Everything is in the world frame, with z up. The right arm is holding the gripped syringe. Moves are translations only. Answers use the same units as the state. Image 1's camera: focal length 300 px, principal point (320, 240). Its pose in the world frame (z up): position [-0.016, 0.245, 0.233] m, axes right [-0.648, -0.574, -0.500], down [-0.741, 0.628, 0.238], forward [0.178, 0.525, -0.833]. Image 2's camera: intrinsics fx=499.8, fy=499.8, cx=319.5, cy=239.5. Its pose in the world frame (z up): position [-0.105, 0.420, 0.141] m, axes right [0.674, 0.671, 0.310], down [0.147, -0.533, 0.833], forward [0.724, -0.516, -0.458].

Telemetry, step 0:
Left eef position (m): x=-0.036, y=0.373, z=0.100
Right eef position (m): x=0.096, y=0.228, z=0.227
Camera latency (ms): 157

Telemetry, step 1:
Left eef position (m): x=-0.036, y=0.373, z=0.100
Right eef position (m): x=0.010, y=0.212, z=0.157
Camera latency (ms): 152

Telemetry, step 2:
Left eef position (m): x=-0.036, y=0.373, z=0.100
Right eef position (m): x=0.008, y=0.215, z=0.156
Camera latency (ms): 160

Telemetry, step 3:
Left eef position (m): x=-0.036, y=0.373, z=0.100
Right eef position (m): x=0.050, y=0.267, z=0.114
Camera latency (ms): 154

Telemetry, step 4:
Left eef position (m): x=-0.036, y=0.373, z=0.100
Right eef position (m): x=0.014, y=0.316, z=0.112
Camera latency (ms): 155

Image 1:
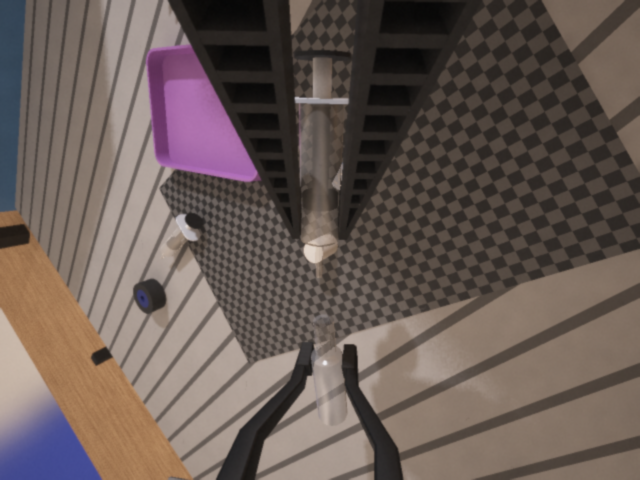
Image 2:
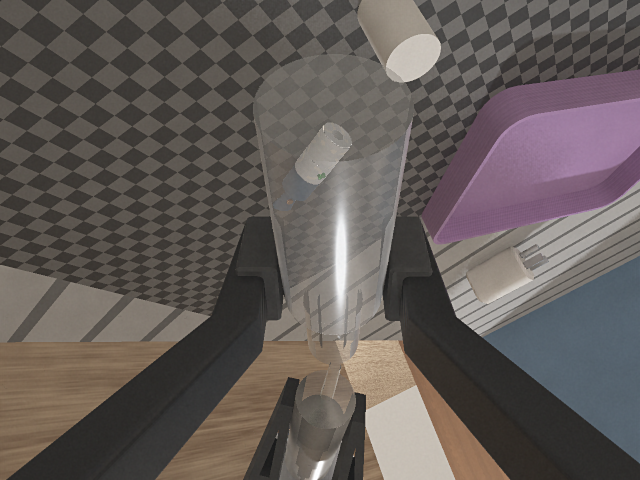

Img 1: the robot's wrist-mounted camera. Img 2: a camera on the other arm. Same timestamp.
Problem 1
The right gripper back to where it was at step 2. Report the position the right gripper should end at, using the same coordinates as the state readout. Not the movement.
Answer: x=0.008, y=0.215, z=0.156
